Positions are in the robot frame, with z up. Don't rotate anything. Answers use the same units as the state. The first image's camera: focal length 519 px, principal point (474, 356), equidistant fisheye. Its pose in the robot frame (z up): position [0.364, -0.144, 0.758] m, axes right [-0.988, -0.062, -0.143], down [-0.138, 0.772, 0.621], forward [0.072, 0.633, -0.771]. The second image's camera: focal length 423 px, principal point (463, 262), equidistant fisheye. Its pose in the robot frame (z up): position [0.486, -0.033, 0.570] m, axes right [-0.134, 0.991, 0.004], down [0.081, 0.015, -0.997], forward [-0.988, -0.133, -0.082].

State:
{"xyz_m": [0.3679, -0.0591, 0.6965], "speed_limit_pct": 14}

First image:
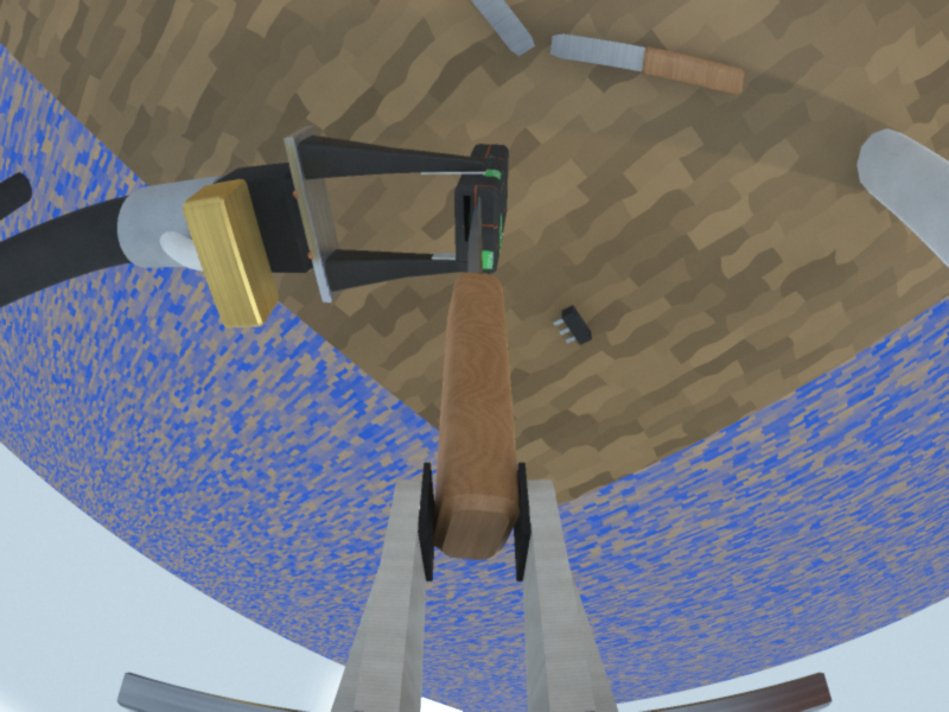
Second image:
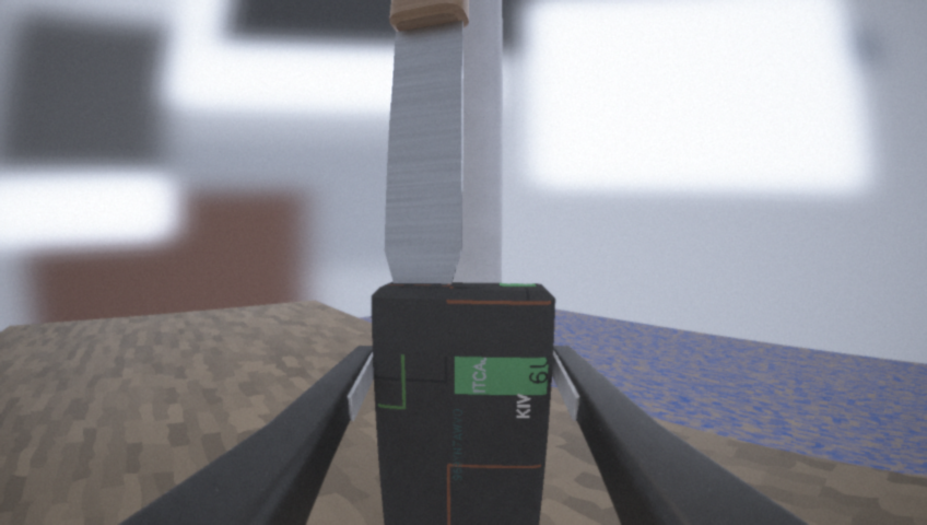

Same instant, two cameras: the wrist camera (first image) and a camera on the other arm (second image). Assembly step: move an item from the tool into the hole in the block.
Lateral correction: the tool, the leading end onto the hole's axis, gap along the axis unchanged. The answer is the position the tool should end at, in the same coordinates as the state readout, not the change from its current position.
[0.3709, -0.0551, 0.6966]
